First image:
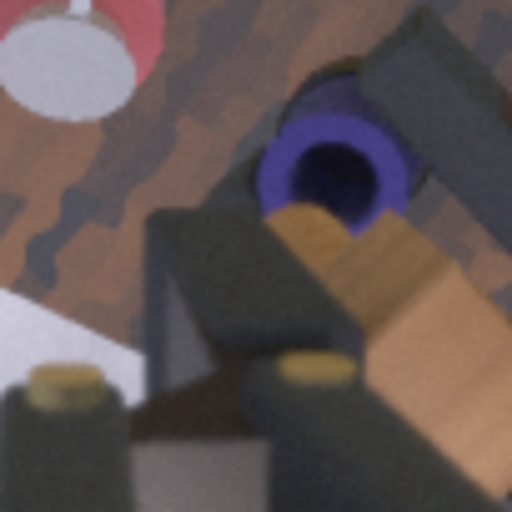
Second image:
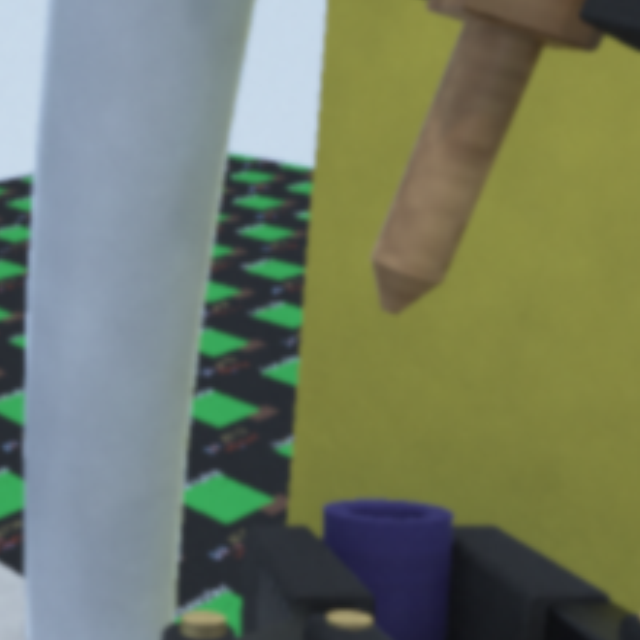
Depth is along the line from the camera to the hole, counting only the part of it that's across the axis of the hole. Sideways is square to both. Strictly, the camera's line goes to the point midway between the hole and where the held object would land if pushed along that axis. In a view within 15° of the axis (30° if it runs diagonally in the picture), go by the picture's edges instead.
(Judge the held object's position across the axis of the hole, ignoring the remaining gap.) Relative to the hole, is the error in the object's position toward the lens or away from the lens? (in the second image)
Away from the lens
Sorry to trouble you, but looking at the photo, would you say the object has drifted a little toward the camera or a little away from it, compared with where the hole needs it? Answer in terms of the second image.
away
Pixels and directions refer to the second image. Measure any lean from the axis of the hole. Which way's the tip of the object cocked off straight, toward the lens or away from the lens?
Away
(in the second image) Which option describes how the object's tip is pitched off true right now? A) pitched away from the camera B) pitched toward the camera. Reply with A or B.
A
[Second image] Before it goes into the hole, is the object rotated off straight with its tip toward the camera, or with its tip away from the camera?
It's rotated with its tip away from the camera.
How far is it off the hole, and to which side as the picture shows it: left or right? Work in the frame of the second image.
1.1 mm to the left
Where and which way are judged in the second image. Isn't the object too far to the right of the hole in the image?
No
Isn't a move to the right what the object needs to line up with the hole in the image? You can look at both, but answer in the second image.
Yes
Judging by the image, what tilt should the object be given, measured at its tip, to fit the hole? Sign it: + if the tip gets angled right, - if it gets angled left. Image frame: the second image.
19°
